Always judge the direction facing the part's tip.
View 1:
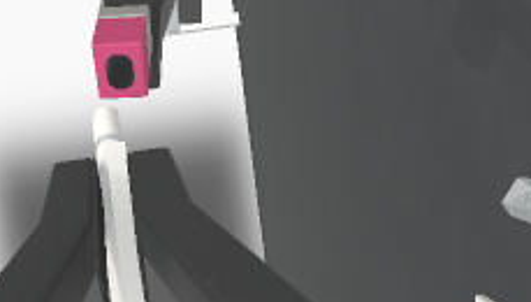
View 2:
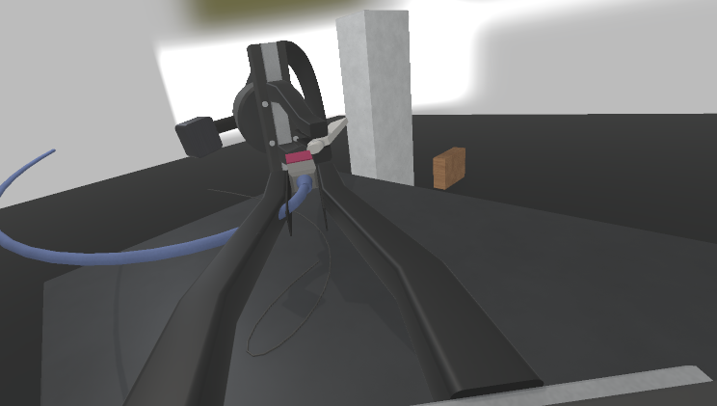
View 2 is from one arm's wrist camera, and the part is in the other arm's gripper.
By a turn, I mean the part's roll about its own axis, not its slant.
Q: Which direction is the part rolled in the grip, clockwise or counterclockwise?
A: counterclockwise
